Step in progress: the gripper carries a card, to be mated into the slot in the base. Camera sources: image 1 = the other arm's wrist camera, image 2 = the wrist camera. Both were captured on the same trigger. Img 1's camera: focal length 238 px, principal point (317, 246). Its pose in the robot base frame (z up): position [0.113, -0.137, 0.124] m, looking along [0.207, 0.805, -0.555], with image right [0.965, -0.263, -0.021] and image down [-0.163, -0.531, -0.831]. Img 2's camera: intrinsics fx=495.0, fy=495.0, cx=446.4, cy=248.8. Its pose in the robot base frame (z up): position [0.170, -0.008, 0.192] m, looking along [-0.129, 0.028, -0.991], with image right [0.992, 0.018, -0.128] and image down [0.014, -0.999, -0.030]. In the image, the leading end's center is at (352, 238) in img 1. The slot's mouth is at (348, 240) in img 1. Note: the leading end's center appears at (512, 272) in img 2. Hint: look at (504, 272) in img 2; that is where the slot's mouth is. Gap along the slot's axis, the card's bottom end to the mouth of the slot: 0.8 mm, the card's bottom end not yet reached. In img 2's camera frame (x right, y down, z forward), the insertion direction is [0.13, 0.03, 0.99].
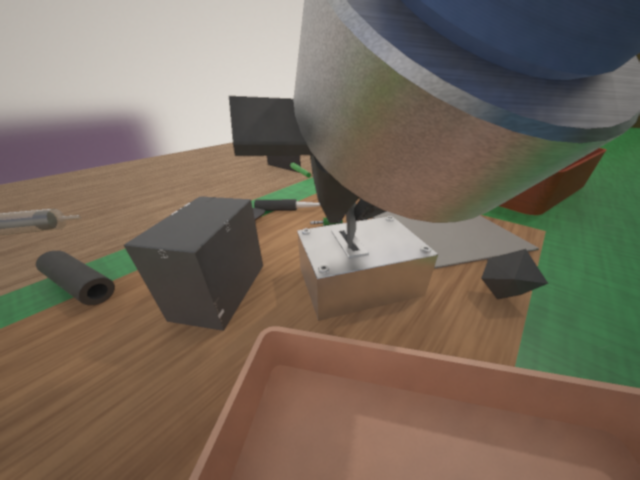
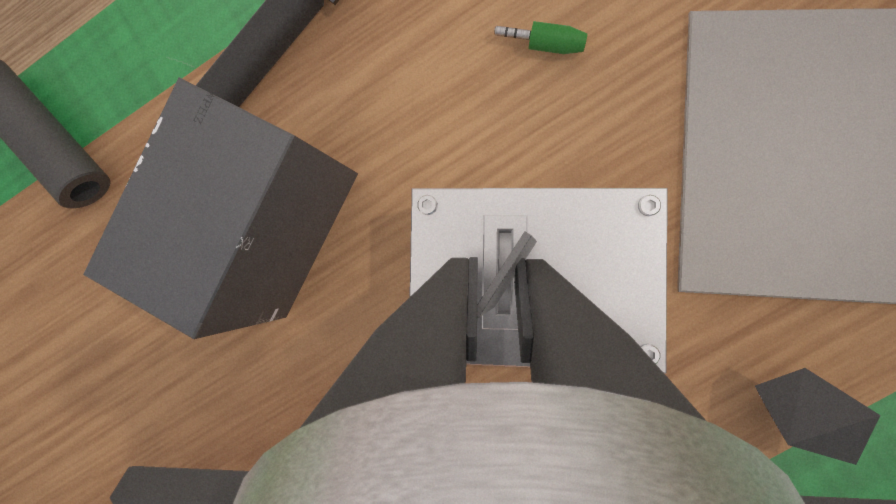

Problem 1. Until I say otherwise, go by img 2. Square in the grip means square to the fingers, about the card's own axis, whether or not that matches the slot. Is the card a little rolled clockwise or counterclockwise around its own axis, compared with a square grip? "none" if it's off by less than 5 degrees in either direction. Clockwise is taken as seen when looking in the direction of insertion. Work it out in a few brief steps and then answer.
Across its leading end, its midline runs from (491, 305) to (534, 239)
Square in the fingers, that would run from (512, 311) to (513, 233)
So it's rolled about 32° clockwise
=> Clockwise
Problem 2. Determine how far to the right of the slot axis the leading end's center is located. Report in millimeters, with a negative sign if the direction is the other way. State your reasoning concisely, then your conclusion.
Leading end at (512, 272), slot at (504, 272)
Gap along the axis ≈ 0.8 mm
Pushed straight in, it lands at (512, 272)
Its miss has a component of 8.3 px right
Scale that way ≈ 3.27 px/mm
Offset = 8.3 / 3.27 = 2.5 mm
=> +2.5
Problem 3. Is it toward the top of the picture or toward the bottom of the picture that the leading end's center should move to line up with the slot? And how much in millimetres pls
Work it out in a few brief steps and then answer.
Leading end at (512, 272), slot at (504, 272)
Gap along the axis ≈ 0.8 mm
Pushed straight in, it lands at (512, 272)
Its miss has a component of 0.3 px toward the bottom of the picture
Scale that way ≈ 3.24 px/mm
Offset = 0.3 / 3.24 = 0.1 mm
=> 0.1 mm up
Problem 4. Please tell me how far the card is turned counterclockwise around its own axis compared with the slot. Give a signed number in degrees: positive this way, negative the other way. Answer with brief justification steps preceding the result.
Across its leading end, its midline runs from (491, 305) to (534, 239)
Matched to the slot, that would run from (512, 311) to (513, 233)
So it's rolled about 32° clockwise
=> -32
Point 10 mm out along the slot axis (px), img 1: (349, 227)
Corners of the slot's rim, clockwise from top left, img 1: (339, 231), (344, 230), (359, 249), (353, 251)
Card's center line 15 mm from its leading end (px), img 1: (351, 219)
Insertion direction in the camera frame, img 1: [0.02, 0.83, 0.56]
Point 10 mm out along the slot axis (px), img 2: (504, 272)
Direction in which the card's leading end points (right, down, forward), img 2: [0.22, 0.03, 0.98]
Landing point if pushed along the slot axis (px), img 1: (352, 239)
